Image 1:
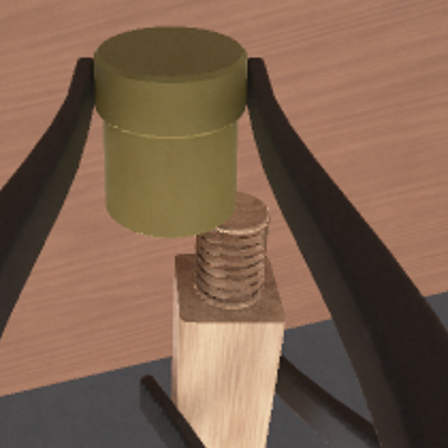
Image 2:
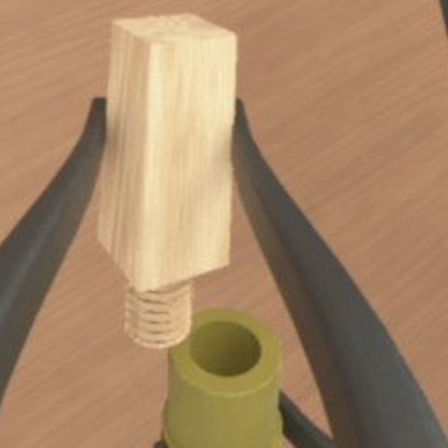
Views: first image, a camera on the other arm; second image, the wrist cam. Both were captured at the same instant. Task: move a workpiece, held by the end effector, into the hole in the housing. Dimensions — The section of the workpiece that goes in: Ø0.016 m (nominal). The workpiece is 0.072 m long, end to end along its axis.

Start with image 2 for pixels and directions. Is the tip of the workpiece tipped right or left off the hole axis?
left

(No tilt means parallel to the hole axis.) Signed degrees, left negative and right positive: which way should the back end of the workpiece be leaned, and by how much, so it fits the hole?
-2°

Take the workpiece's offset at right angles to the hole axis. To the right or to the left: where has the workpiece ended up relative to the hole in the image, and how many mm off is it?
To the left, 16.0 mm

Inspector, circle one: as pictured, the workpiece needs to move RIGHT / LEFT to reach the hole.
Right

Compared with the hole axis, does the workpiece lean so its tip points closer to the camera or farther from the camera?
closer

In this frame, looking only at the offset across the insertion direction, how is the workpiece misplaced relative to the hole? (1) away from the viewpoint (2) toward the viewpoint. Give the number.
2

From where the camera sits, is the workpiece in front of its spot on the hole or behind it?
in front
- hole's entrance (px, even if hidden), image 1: (170, 200)
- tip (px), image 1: (234, 208)
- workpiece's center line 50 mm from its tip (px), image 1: (218, 394)
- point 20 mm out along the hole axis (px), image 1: (170, 284)
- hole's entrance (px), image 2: (224, 347)
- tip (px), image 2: (157, 324)
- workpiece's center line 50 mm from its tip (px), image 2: (168, 125)
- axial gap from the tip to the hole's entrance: 6.9 mm
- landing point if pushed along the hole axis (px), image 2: (157, 348)
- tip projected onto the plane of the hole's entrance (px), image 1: (234, 180)

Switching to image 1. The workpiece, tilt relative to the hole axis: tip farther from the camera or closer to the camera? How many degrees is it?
closer, 1°
